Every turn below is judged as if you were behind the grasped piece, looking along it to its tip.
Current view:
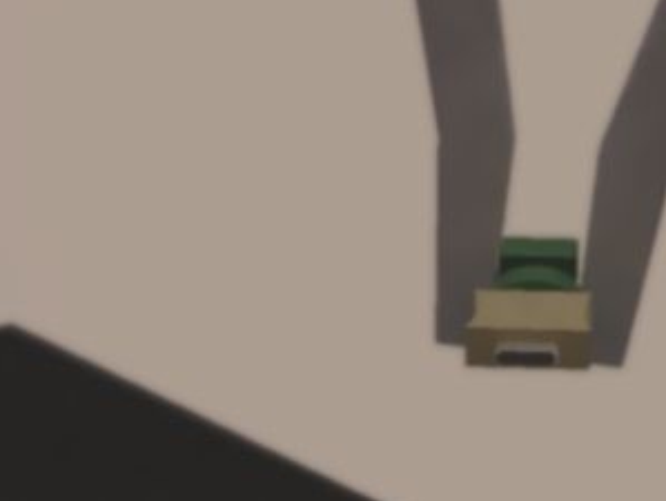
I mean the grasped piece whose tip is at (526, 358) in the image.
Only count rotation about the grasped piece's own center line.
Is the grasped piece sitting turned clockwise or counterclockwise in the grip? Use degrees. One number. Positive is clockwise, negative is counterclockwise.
6
